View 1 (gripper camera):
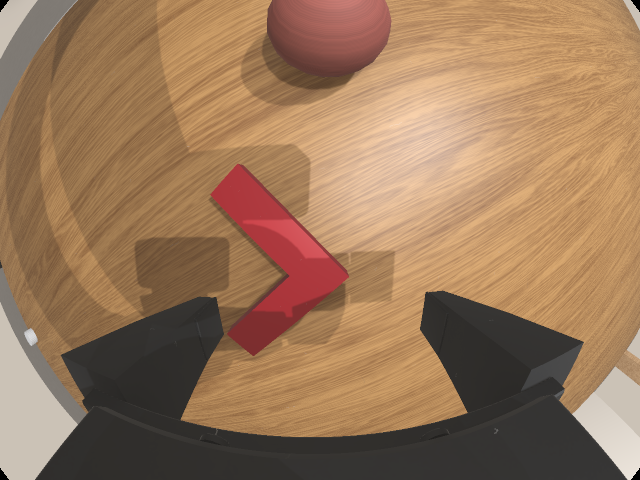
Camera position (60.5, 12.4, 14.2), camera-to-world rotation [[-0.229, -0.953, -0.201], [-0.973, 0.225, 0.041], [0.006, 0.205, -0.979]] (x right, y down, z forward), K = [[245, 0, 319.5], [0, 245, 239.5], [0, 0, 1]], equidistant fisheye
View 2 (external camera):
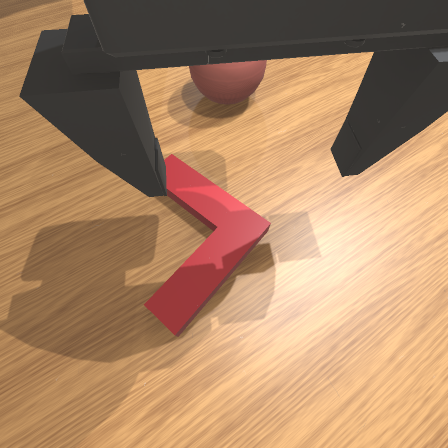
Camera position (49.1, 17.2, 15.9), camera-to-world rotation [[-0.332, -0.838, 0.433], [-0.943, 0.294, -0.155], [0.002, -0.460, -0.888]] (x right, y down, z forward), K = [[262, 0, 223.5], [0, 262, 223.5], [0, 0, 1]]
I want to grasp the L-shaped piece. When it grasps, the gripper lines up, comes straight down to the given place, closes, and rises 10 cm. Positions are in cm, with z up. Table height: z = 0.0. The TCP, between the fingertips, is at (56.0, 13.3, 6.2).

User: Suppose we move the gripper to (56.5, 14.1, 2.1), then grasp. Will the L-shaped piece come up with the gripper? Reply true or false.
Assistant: false
